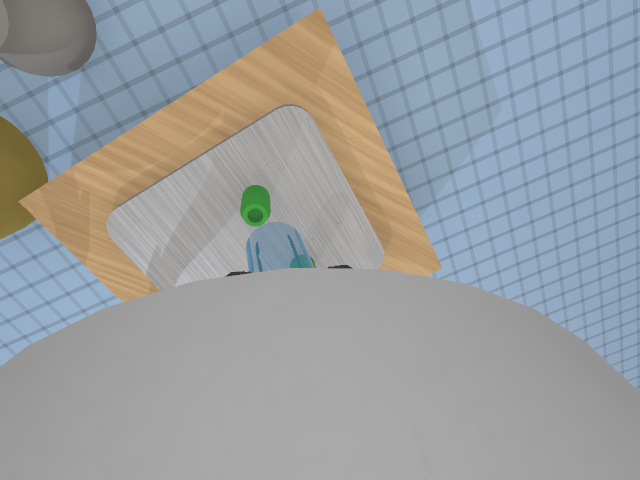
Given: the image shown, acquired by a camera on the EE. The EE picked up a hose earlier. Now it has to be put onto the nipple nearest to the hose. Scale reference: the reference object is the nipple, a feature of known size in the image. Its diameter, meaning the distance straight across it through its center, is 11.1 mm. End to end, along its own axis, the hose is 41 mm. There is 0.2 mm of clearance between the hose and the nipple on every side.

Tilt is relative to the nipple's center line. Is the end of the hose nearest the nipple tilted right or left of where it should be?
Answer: left
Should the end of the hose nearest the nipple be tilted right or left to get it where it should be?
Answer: right
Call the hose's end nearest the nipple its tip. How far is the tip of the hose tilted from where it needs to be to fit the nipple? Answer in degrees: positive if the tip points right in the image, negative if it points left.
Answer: -6°
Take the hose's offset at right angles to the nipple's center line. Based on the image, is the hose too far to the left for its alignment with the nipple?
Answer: No
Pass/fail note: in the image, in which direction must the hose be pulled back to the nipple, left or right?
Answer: Left
